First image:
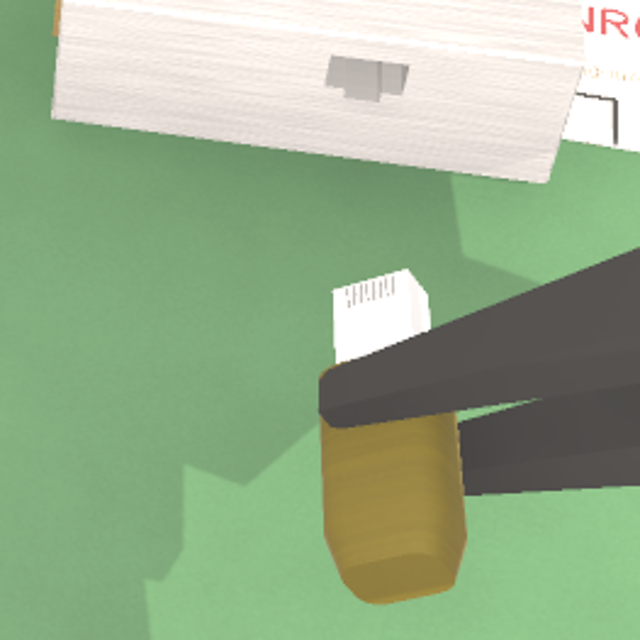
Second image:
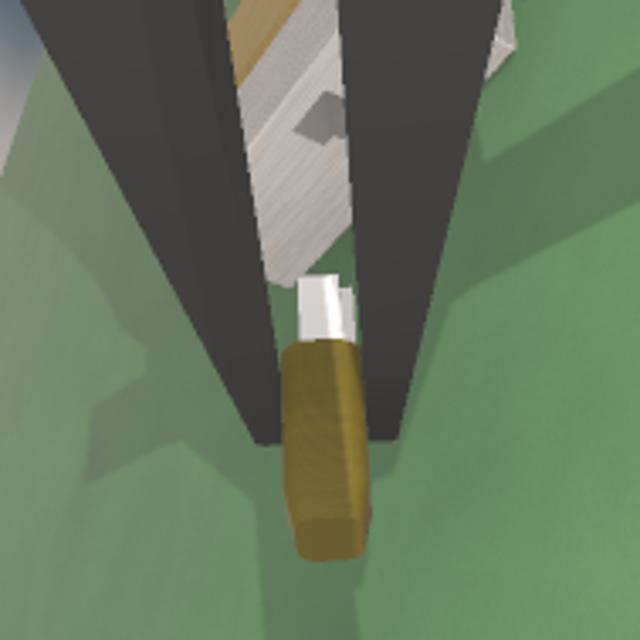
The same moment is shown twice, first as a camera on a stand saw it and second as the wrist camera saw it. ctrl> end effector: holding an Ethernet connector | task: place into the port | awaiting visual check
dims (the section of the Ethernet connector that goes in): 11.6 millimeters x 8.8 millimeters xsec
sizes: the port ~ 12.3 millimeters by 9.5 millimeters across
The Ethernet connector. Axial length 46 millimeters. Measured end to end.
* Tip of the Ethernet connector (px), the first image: (380, 291)
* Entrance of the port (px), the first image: (366, 75)
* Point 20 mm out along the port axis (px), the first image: (366, 171)
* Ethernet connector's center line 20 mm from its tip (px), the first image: (387, 409)
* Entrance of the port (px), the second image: (324, 118)
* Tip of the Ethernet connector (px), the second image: (320, 297)
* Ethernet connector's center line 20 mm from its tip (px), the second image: (324, 395)
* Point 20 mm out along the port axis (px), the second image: (325, 199)
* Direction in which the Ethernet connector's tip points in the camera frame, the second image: [-0.06, -0.84, 0.53]
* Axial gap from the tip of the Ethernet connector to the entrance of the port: 44.0 mm
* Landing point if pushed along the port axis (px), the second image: (320, 108)
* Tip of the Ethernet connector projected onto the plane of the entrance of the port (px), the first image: (379, 68)
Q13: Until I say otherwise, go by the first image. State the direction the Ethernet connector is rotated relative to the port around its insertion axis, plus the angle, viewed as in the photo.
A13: counterclockwise, 35°
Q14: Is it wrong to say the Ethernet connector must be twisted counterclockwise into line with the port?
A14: Yes
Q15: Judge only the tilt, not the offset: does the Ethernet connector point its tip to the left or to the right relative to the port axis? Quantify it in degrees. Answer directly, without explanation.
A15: 3 degrees left
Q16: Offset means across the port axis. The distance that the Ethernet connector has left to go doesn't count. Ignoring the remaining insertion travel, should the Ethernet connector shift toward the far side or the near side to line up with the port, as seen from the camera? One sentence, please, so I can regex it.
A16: It should shift toward the far side.
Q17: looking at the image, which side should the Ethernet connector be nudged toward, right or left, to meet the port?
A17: left
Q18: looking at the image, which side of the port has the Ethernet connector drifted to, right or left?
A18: right
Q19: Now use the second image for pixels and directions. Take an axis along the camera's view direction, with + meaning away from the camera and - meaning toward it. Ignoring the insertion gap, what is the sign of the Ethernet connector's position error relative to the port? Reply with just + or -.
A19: -
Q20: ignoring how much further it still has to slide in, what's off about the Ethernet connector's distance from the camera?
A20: it's too close
